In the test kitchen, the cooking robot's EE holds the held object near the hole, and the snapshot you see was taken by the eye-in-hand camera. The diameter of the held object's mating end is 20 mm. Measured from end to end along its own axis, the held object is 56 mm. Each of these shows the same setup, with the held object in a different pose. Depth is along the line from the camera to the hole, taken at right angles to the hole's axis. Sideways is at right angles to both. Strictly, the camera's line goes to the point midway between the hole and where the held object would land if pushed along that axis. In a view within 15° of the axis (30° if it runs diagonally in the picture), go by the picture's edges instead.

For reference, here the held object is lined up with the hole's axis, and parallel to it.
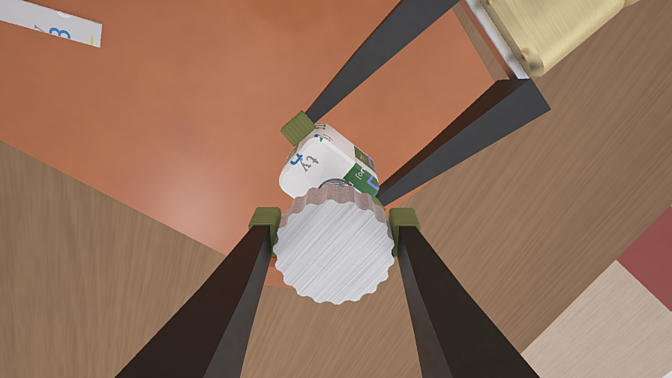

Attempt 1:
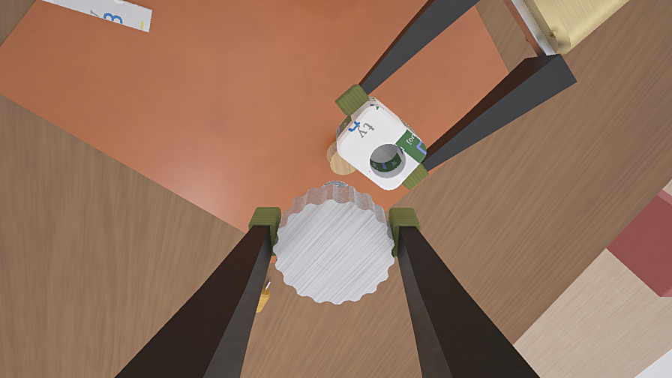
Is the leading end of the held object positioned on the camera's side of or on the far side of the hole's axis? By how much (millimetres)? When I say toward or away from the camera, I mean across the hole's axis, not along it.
2.5 mm to the far side
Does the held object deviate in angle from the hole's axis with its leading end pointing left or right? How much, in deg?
2° right
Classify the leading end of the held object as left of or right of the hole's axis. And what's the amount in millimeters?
32.2 mm left
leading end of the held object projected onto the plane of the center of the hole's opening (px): (334, 177)

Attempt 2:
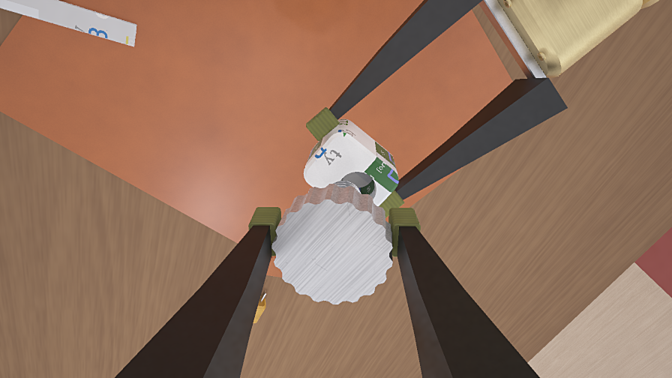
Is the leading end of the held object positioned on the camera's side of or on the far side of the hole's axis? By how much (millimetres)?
0.5 mm to the camera's side
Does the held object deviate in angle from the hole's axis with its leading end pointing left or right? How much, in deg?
3° right
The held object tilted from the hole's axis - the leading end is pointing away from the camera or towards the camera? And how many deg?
0°
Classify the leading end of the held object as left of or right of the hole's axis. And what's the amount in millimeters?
7.2 mm left
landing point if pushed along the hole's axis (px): (344, 188)

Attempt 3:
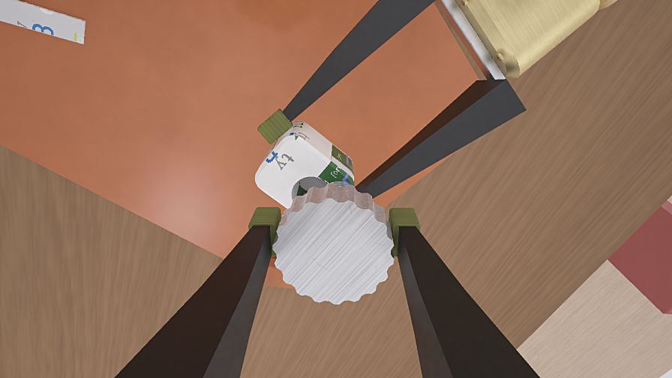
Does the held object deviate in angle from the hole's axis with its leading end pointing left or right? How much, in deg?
2° right
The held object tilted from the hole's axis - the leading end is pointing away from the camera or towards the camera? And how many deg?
1° away
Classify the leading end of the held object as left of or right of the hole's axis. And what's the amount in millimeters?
14.3 mm right
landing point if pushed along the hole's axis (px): (338, 197)

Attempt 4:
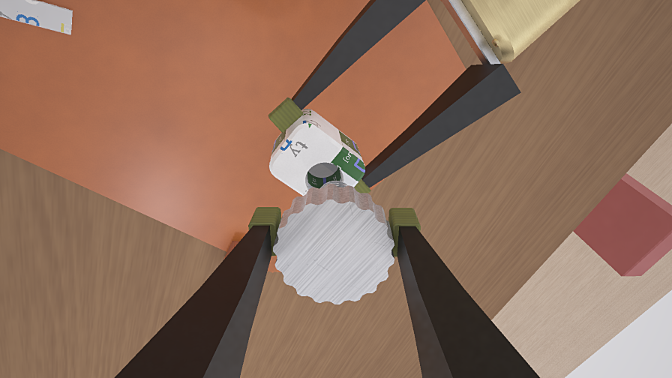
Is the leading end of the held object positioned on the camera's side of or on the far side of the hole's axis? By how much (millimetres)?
4.5 mm to the far side
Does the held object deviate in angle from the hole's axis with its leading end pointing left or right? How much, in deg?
5° right
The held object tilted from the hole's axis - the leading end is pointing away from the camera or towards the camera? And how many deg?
3° away
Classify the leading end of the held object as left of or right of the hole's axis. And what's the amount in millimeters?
4.7 mm right
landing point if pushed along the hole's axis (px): (333, 186)

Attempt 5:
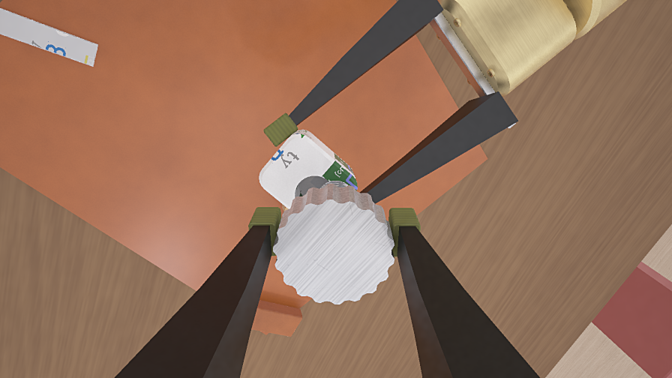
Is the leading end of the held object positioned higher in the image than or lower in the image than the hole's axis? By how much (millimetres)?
0.4 mm lower
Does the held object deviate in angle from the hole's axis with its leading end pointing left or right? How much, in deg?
2° right
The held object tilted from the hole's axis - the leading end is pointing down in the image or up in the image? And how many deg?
10° up
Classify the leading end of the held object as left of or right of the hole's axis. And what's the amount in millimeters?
11.0 mm right
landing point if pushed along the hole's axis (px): (335, 196)

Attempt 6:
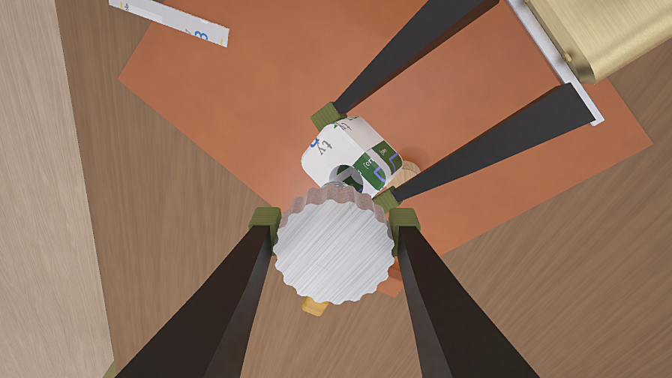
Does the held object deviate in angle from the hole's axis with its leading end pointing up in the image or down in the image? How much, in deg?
18° up
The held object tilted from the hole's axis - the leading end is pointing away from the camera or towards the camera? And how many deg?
18° away
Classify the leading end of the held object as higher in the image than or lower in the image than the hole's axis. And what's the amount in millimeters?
2.9 mm lower
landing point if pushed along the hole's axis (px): (348, 187)

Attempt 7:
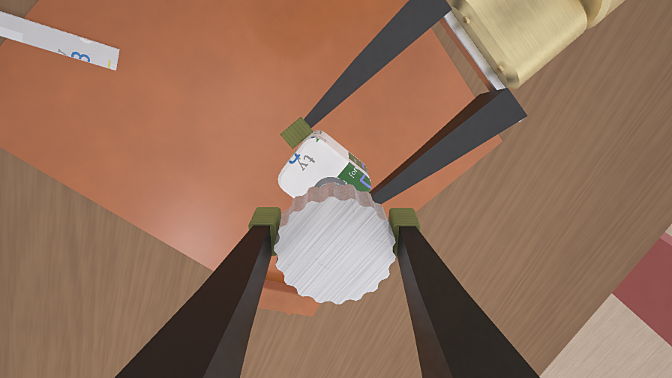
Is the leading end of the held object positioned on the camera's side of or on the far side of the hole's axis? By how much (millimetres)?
2.3 mm to the camera's side
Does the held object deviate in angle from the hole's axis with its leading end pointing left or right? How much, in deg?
3° left
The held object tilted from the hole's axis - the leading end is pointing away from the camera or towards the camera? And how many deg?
4° towards
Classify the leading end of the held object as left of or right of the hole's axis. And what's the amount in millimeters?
1.1 mm right
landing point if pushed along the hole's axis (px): (333, 191)
